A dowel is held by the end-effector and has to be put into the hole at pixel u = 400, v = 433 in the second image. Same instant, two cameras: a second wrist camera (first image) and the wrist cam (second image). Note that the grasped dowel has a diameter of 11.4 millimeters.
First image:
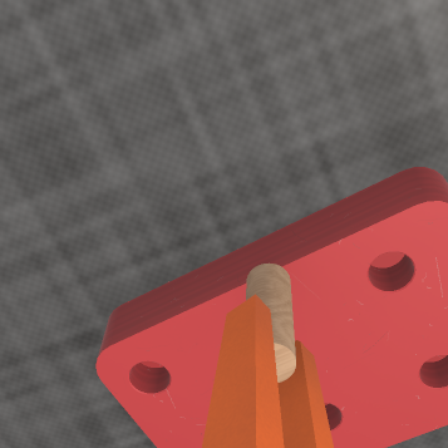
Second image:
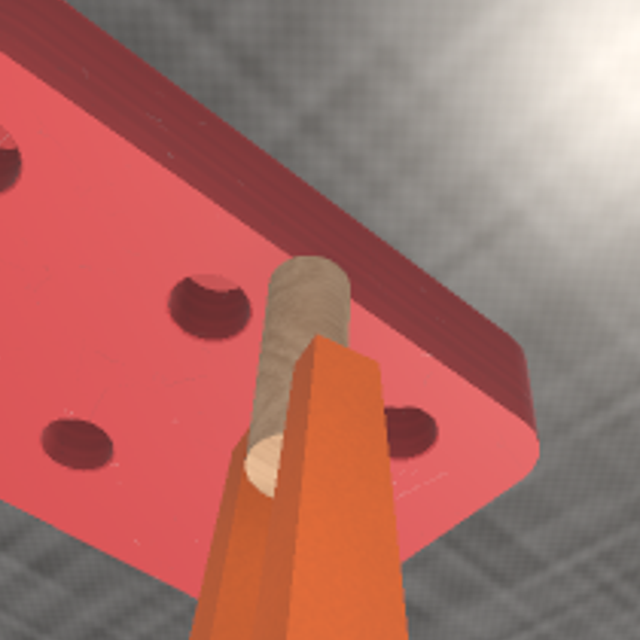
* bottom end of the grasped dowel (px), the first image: (268, 282)
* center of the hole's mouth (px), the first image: (391, 272)
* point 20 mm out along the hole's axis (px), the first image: (403, 315)
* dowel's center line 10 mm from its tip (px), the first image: (269, 303)
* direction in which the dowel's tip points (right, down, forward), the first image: [0.01, -0.59, 0.81]
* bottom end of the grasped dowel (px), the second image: (309, 289)
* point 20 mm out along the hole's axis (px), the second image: (401, 530)
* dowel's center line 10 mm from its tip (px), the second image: (305, 334)
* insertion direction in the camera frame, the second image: [0.03, -0.69, 0.72]
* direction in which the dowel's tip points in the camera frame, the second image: [0.03, -0.69, 0.72]
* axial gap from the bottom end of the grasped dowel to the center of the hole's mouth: 1 mm
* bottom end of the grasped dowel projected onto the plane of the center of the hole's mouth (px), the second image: (310, 284)
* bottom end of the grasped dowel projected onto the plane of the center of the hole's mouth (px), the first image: (268, 279)
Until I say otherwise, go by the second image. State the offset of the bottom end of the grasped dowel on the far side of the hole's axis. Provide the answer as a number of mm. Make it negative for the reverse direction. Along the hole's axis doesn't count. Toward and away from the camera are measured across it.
-29
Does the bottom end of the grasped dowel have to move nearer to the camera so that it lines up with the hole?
no
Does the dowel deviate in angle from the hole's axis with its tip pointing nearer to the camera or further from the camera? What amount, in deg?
0 deg
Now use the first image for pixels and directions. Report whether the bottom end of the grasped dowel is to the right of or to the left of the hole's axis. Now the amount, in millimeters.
left, 31 mm
